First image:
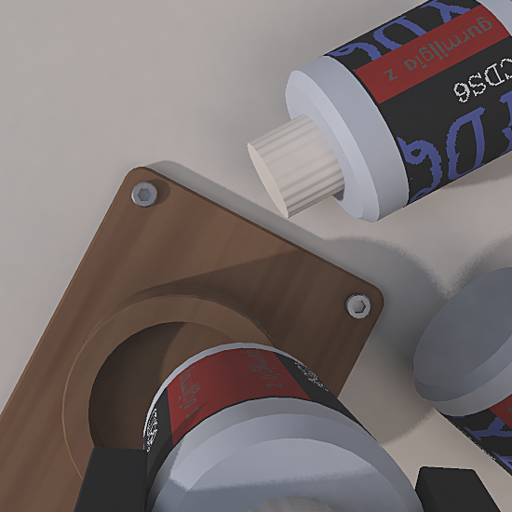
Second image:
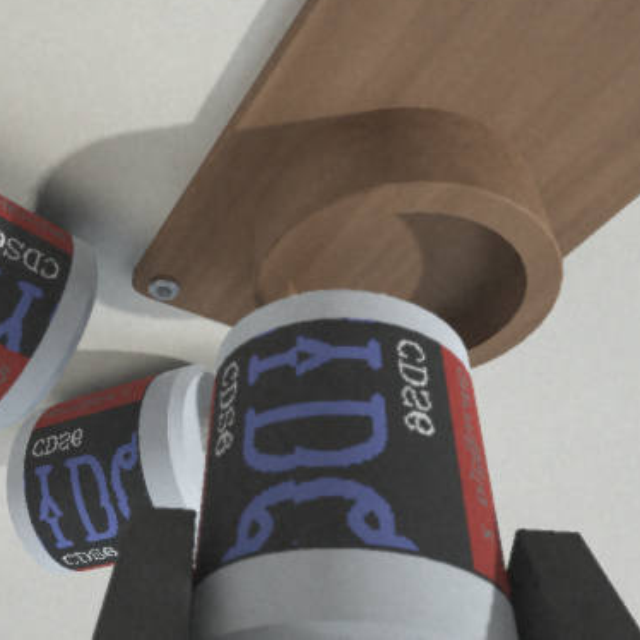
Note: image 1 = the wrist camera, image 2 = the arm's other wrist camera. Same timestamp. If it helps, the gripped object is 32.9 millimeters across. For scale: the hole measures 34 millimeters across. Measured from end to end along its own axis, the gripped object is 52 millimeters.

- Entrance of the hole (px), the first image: [179, 413]
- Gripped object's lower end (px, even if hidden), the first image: [240, 437]
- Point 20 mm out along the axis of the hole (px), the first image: [180, 455]
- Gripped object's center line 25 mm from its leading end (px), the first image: [267, 506]
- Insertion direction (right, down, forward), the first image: [-0.01, 0.03, 1.00]
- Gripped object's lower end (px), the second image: [339, 359]
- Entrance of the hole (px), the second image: [405, 296]
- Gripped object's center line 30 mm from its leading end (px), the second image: [347, 596]
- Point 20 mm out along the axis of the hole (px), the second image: [425, 420]
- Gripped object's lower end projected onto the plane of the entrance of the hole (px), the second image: [334, 293]
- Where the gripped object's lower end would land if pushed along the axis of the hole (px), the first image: [234, 415]

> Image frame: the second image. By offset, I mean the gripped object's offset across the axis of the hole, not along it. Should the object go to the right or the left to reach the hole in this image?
The right

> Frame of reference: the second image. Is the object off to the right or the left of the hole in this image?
The left

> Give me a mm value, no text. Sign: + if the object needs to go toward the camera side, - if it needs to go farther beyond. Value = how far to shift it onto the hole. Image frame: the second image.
-2.3

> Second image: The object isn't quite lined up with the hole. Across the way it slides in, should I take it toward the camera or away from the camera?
away
